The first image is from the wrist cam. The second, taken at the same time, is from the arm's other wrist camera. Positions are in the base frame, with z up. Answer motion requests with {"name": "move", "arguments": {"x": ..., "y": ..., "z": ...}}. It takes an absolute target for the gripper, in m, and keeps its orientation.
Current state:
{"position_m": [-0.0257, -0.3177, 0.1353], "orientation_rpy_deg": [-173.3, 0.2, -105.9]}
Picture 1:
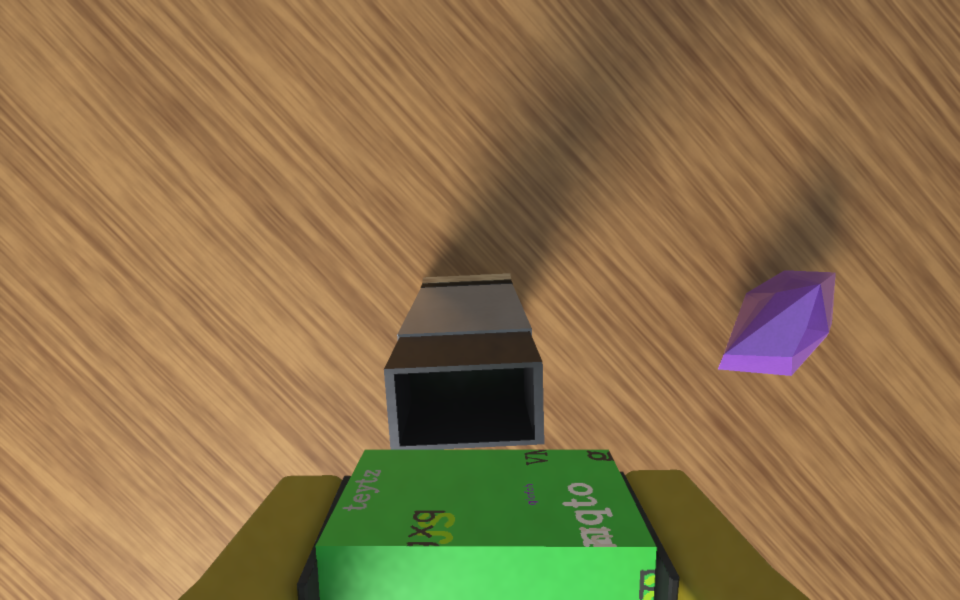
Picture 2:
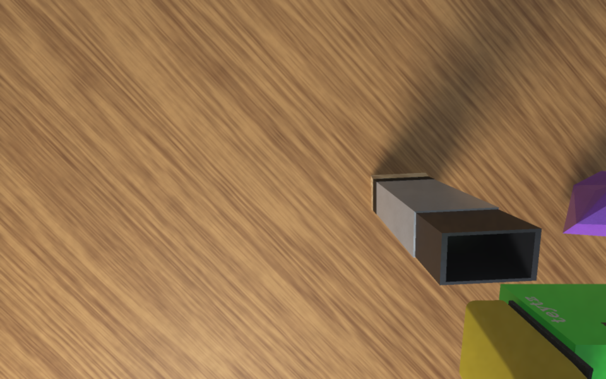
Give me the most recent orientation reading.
[-173.3, 0.2, -105.9]
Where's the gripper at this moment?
[-0.0257, -0.3177, 0.1353]
